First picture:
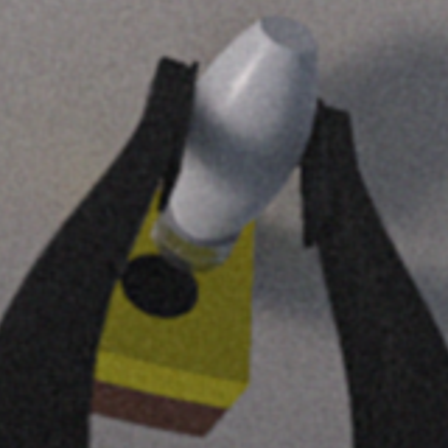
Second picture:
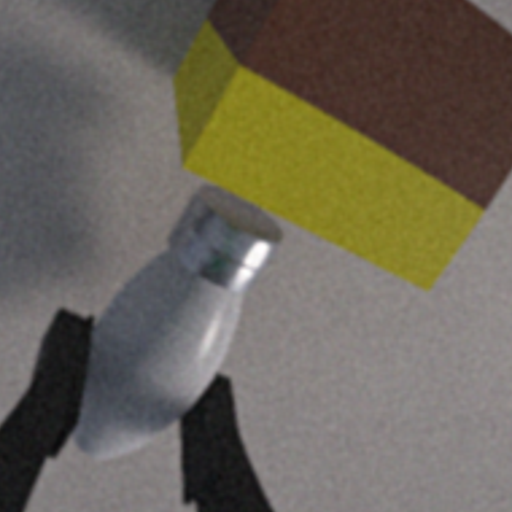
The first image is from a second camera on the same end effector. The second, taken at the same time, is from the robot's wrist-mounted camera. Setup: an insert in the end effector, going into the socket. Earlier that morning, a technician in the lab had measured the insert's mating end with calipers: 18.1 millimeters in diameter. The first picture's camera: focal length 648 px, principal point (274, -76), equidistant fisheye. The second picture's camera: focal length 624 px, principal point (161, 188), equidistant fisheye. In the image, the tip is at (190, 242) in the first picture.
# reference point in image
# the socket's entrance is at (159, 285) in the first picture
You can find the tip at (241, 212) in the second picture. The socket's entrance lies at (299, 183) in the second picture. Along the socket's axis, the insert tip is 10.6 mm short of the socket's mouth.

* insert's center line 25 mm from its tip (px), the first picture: (224, 171)
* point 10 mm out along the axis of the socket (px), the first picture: (170, 261)
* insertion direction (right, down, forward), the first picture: [-0.35, 0.87, 0.34]
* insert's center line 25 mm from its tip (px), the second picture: (173, 320)
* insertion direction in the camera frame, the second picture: [0.47, -0.82, -0.32]
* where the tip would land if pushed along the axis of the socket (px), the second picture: (273, 160)
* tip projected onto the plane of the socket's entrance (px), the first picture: (178, 268)
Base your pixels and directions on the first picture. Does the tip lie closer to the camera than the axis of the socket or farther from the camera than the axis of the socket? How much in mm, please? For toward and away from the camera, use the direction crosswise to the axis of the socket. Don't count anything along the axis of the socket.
7.1 mm farther
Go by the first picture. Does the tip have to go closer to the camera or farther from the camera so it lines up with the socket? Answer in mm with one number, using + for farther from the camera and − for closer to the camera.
-7.1
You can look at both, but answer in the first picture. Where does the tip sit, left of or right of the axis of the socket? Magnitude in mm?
2.2 mm right
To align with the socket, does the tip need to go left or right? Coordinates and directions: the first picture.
left
